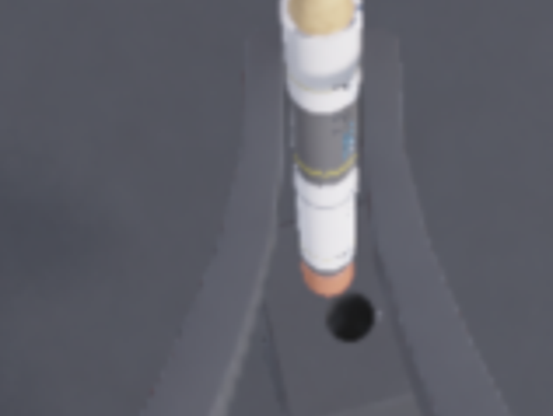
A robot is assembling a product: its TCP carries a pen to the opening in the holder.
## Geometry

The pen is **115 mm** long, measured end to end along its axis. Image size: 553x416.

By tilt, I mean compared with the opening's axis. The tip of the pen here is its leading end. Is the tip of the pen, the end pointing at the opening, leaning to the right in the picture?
No
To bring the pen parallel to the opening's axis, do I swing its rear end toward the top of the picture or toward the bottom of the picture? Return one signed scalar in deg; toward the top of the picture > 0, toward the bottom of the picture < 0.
-4
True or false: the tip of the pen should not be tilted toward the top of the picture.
False
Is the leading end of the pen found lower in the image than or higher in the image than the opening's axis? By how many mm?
higher, 2.5 mm
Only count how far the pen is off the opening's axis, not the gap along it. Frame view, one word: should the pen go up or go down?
down
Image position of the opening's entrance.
x=350, y=316
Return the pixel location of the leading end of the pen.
x=327, y=272
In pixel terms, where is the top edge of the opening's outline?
x=349, y=291
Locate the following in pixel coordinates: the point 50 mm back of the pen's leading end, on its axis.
x=325, y=173
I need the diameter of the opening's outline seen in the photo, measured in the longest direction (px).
51 px
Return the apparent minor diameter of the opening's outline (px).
50 px
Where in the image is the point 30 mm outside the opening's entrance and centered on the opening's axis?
x=318, y=287
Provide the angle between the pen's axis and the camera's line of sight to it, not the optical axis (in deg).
16 degrees
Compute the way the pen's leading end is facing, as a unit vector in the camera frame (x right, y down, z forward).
[0.03, 0.41, 0.91]
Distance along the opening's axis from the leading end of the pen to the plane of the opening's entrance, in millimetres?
Unclear when looking along the axis: about 9 to 36 mm. A side view would help.
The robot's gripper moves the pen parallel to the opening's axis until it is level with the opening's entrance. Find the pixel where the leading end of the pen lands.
x=357, y=303
